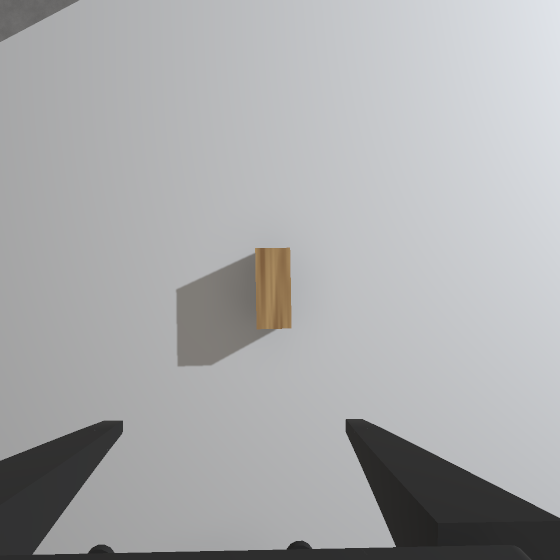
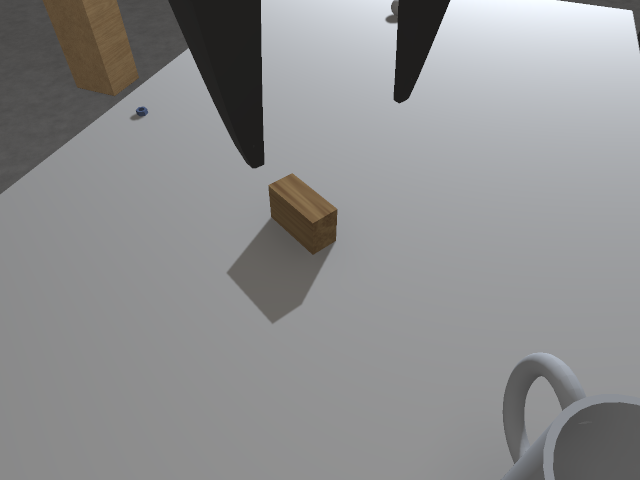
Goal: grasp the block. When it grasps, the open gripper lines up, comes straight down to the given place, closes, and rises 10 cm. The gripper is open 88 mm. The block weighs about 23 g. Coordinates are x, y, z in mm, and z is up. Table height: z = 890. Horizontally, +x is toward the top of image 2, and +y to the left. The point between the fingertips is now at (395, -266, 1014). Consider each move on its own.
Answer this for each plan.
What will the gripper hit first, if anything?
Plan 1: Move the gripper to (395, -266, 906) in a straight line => Nothing
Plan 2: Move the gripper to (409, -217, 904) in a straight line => The block
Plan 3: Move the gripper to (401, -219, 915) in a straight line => The block
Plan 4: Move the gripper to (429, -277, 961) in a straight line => Nothing
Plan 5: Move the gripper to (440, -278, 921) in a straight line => Nothing
